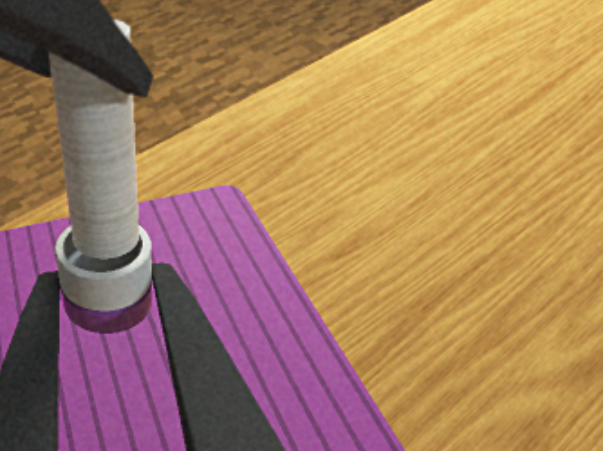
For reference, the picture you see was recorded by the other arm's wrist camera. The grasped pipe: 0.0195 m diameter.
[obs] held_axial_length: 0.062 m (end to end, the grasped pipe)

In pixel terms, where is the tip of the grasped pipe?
[105, 236]

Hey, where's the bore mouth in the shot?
[102, 244]

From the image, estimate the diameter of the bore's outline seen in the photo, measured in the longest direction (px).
80 px

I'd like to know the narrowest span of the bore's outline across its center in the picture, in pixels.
52 px

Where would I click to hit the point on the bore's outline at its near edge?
[104, 272]

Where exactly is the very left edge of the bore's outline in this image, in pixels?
[62, 247]

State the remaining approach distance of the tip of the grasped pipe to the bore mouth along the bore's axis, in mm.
1.8 mm

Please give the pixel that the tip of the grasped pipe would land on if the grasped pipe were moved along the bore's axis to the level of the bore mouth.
[105, 240]

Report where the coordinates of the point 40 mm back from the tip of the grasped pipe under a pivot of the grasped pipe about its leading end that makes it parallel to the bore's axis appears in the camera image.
[94, 113]

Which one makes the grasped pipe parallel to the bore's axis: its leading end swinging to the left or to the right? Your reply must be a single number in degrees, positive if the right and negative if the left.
0

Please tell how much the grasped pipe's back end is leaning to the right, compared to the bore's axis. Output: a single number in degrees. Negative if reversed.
0

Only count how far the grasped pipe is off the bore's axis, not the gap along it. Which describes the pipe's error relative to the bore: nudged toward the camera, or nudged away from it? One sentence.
It's nudged away from the camera.

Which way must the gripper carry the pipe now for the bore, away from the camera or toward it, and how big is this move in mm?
Toward the camera, 1.4 mm.

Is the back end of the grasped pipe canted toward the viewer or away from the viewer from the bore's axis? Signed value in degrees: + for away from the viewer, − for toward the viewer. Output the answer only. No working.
0

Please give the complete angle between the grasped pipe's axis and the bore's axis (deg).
0 degrees
